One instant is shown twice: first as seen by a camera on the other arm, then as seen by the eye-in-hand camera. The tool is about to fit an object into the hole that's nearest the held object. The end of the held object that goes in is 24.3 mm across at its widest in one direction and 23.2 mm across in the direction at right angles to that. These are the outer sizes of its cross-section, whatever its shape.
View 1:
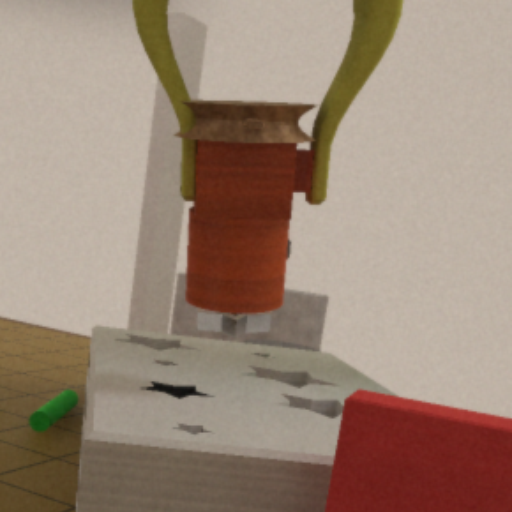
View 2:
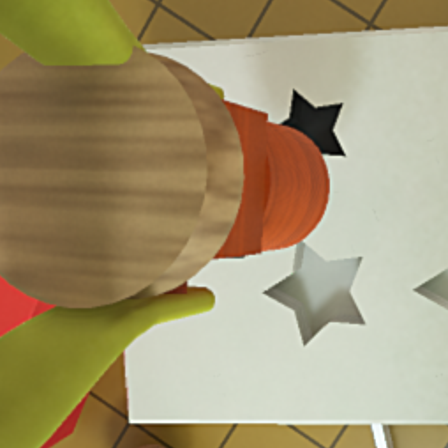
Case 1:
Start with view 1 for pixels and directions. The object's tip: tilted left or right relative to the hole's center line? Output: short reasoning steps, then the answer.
Tip at [232, 327]
50 mm back along its center line: [241, 175]
If it were straight, that would be at [254, 176]
The difference has a component of 13.4 px left
At about 3.12 px/mm, that's 13.4 / 3.12 = 4.3 mm
Its rear end leans asin(4.3 / 50) = 5° that way, so its tip points right
Final answer: Right

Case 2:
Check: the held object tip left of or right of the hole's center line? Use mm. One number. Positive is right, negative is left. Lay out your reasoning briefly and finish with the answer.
Tip at [232, 327], hole at [175, 390]
Gap along the axis ≈ 23.3 mm
Pushed straight in, it lands at [222, 394]
Its miss has a component of 47.2 px right
Scale that way ≈ 2.92 px/mm
Offset = 47.2 / 2.92 = 16.2 mm
Final answer: 16.2

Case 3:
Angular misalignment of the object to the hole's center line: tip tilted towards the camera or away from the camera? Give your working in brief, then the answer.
If it were straight, the object would be seen about 83° from end-on
It's seen about 74° from end-on
Its rear end leans 83 - 74 = 9° towards the camera, so its tip points away from the camera
Final answer: Away

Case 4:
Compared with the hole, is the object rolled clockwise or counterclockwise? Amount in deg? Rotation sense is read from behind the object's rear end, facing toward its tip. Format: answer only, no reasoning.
4° clockwise

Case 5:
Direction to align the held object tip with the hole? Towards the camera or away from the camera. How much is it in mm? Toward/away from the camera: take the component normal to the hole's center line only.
2.9 mm towards

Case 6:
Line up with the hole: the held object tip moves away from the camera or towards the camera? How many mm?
2.9 mm towards
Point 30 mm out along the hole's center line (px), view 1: [187, 302]
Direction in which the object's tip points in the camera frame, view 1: [-0.03, 0.93, 0.36]
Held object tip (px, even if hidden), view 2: [288, 188]
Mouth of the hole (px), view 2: [309, 131]
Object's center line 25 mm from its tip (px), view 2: [237, 184]
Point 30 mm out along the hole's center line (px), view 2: [273, 127]
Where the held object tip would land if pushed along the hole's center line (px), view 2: [314, 184]

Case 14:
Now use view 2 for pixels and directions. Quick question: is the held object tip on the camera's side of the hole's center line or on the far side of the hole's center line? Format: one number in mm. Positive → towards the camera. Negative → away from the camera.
0.6

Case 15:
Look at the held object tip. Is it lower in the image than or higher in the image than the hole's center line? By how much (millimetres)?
16.4 mm lower
